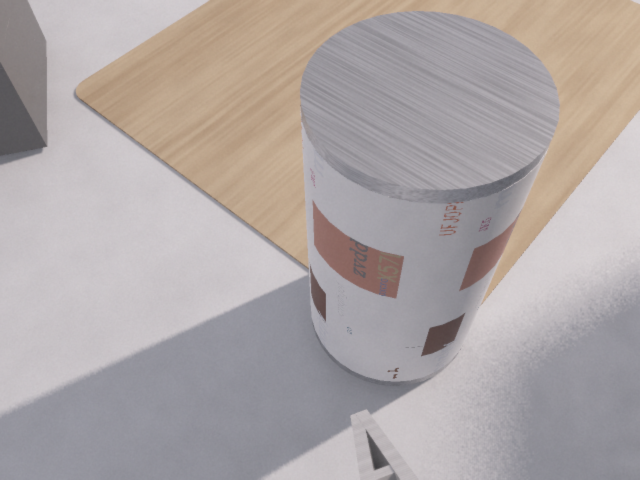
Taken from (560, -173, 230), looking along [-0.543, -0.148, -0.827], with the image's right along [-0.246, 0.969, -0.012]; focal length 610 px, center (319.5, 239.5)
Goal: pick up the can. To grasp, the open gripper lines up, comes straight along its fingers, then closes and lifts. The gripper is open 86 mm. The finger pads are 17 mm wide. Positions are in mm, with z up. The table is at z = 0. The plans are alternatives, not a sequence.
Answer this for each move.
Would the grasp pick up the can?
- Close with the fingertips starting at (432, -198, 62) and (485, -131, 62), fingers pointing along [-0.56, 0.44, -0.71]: No.
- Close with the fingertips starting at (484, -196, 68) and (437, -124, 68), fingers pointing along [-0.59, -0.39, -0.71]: No.
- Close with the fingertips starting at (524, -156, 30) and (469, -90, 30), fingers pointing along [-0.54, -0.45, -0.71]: No.
